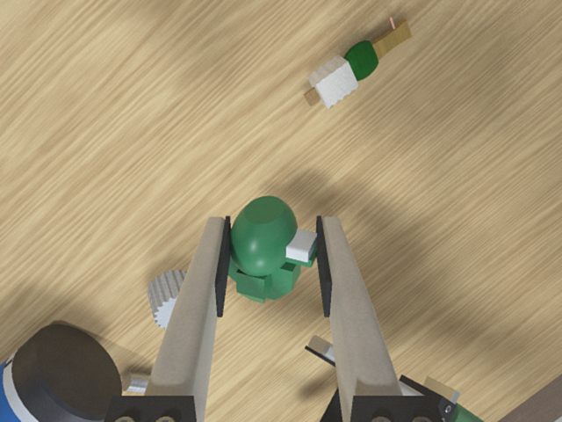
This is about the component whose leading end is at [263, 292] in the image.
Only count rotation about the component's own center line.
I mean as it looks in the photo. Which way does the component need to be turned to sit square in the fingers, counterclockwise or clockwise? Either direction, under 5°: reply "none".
counterclockwise

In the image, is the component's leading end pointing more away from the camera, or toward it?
away

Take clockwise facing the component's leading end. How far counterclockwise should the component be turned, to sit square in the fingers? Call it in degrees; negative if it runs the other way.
-21

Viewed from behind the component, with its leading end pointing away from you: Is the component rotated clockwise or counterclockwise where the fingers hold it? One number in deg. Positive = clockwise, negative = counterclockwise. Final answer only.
+21
